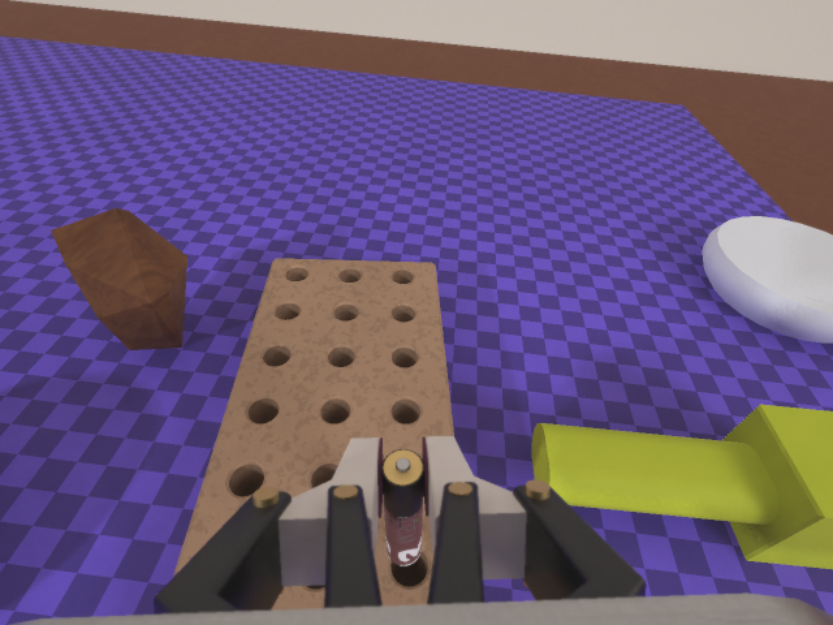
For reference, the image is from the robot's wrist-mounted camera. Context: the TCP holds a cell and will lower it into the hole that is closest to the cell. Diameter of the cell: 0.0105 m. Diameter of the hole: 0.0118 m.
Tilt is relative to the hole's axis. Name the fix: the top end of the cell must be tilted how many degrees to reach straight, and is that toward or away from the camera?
5 degrees toward the camera
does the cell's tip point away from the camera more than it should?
no
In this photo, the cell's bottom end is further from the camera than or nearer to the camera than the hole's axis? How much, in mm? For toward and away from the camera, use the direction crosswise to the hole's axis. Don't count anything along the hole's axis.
1.8 mm further
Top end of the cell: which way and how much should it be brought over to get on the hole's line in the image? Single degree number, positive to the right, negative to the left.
4°
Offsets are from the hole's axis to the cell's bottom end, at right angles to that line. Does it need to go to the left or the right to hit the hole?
right
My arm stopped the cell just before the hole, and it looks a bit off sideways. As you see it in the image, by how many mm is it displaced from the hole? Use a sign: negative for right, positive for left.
+2.4 mm
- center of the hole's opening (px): (409, 564)
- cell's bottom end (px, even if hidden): (404, 548)
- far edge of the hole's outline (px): (412, 544)
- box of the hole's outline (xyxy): [390, 544, 428, 585]
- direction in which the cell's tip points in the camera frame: [-0.01, 0.78, 0.62]
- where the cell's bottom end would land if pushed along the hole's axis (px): (402, 556)
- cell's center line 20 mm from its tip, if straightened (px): (407, 523)
